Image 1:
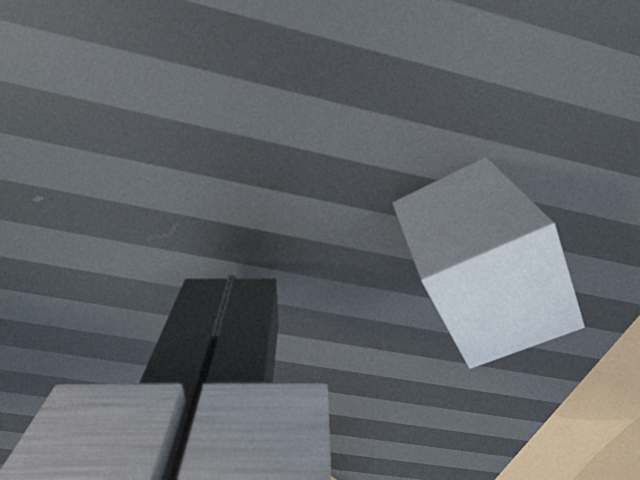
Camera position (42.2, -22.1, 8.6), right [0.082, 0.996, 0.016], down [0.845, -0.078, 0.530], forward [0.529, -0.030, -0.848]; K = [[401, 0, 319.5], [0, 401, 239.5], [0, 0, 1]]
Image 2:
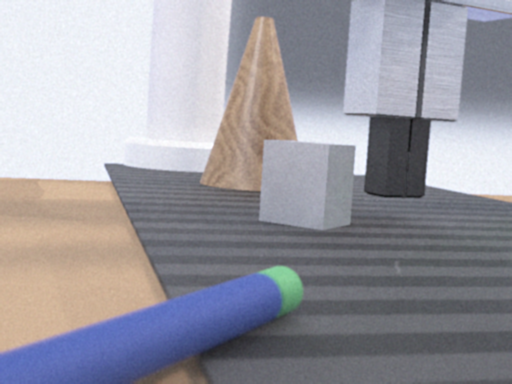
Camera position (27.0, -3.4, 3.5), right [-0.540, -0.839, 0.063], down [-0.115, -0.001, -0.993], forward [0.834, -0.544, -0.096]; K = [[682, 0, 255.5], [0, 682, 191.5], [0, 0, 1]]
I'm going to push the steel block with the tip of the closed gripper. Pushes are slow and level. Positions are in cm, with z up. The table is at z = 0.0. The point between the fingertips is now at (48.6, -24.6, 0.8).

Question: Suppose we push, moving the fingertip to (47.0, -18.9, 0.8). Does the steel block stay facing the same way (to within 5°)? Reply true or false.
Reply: false
